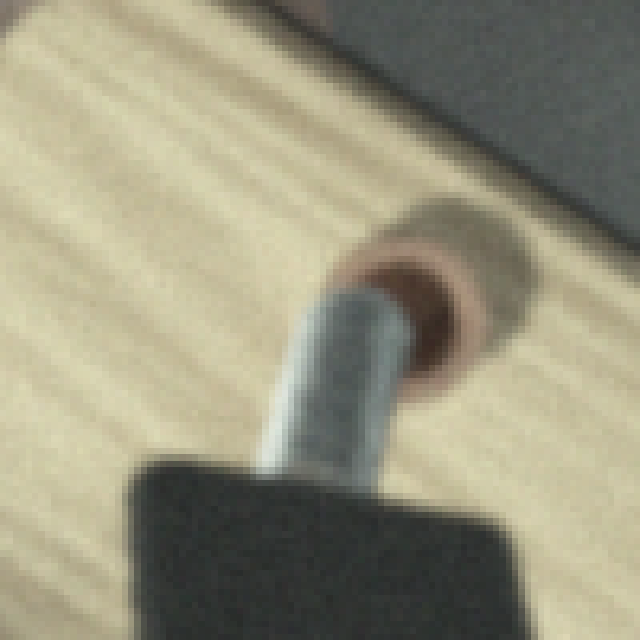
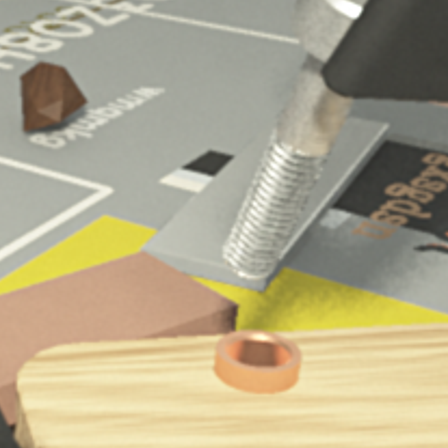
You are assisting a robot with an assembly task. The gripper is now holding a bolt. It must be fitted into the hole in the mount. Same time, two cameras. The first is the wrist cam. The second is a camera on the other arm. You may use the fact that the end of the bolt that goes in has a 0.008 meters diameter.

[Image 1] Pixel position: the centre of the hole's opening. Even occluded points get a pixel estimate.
(401, 323)

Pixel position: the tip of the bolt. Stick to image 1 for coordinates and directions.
(354, 334)

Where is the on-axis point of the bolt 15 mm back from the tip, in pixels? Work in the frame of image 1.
(327, 440)

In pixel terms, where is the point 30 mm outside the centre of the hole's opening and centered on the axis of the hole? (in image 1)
(411, 378)

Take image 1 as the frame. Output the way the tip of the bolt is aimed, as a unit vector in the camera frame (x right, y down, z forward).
[0.21, -0.50, 0.84]

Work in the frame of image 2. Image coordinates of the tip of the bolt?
(248, 260)

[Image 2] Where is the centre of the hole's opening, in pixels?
(258, 350)

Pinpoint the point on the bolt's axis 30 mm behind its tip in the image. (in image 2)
(319, 103)

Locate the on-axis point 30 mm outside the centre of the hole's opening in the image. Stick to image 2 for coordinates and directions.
(281, 169)

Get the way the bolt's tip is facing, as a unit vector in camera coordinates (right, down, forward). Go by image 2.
[-0.10, 0.65, 0.75]

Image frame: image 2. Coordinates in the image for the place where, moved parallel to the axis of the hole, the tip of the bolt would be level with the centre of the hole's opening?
(236, 355)

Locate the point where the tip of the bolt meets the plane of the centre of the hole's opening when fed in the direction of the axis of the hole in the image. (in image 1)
(352, 307)

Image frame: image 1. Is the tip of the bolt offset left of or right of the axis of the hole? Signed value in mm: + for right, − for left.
-3.7

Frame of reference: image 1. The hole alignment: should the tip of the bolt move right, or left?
Right

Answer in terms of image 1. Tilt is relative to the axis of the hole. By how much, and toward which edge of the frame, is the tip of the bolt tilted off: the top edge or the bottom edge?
21° toward the top edge

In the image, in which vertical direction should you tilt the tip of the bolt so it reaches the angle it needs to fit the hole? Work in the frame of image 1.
Down

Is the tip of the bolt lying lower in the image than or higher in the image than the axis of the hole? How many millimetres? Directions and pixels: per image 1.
Higher, 1.1 mm

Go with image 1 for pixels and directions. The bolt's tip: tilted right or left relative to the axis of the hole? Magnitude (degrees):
Right, 7°

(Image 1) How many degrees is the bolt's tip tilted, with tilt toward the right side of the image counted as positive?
7°
